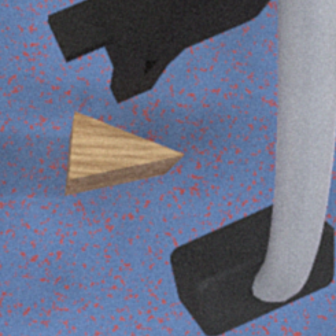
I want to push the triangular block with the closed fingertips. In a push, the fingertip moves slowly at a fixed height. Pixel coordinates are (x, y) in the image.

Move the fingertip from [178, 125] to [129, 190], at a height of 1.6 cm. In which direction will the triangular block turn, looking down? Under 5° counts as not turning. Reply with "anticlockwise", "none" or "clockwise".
clockwise
